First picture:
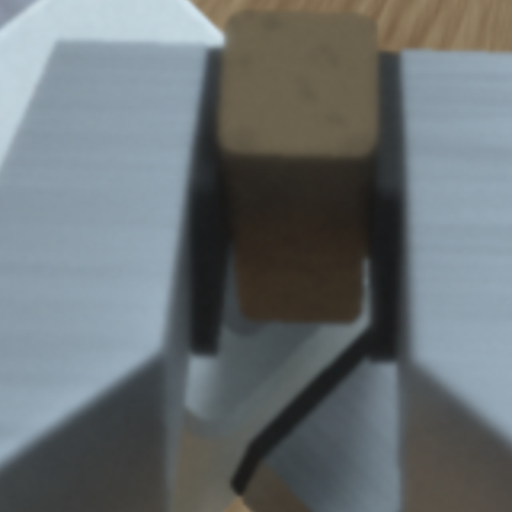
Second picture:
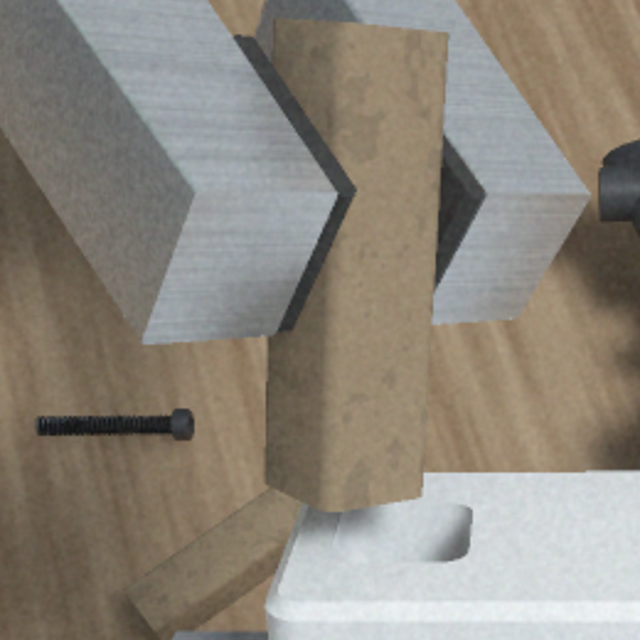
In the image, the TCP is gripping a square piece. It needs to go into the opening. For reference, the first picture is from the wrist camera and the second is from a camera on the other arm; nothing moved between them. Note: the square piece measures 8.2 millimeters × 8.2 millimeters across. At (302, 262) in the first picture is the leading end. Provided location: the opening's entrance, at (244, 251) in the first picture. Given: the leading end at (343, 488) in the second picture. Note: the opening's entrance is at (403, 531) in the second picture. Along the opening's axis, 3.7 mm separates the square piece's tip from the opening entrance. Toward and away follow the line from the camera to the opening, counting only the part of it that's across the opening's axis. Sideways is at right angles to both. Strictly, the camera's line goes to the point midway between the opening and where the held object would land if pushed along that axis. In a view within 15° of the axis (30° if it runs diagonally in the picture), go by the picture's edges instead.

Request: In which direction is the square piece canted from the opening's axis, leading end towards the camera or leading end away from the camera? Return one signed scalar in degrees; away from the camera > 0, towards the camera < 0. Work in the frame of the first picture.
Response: +5
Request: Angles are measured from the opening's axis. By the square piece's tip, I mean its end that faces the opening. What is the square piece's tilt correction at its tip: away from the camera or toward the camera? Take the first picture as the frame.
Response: The tip needs 5° toward the camera.
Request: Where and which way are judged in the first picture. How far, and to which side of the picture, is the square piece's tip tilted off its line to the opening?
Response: 8° to the right
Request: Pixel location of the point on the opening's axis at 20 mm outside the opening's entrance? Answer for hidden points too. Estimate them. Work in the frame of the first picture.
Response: (286, 130)
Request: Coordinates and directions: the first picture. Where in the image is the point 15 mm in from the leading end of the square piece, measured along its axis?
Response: (300, 180)
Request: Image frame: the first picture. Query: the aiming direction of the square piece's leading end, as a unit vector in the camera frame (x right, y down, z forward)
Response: [0.03, 0.50, 0.87]
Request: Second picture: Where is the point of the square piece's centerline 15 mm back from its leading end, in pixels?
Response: (352, 263)
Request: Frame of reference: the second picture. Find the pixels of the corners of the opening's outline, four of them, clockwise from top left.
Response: (344, 503), (474, 503), (467, 562), (326, 562)
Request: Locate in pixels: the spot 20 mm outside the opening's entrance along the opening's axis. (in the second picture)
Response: (387, 243)
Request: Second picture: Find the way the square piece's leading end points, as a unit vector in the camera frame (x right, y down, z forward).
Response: [-0.08, 0.94, 0.33]
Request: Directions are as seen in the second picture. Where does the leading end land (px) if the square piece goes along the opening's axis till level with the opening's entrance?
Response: (347, 538)
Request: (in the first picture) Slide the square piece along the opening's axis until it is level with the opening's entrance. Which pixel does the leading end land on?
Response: (294, 281)
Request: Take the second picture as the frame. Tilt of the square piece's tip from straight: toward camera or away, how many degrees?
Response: Toward, 7°
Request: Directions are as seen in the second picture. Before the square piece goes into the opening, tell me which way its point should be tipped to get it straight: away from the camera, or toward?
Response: Away
